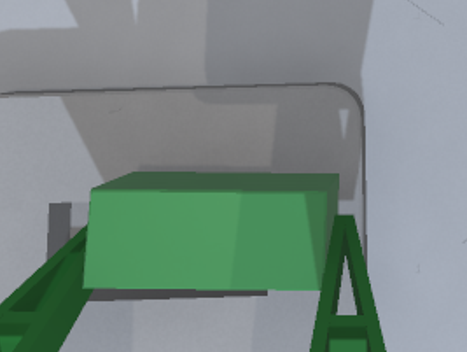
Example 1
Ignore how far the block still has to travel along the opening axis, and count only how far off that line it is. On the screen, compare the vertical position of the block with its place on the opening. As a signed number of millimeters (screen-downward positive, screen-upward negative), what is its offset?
-8.2 mm
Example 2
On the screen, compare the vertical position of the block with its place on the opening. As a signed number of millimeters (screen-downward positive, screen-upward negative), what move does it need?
+8.2 mm
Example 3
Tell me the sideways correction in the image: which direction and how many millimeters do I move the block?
Left, 18.5 mm
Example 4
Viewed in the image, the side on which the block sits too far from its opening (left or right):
Right
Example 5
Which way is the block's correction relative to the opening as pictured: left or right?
Left
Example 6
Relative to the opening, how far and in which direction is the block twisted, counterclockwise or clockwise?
It's twisted 2.3° clockwise.
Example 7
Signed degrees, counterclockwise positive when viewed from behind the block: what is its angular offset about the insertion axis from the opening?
-2.3
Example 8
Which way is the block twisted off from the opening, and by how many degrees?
Clockwise, 2.3°
